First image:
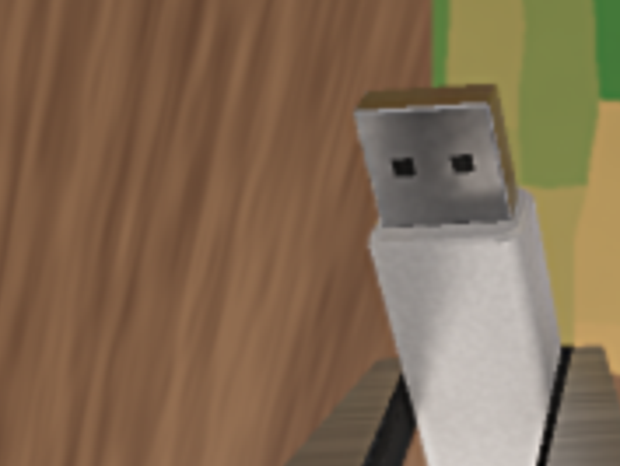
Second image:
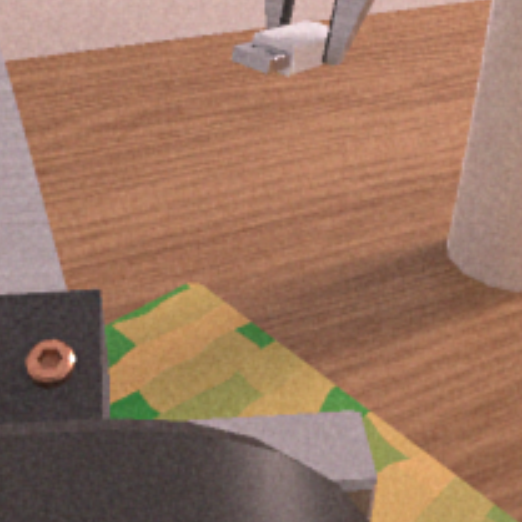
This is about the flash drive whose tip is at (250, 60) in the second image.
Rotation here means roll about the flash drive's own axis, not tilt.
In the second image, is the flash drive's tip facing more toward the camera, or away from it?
toward
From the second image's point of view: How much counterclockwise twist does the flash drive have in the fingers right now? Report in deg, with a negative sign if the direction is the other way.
0.0
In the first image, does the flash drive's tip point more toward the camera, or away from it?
toward
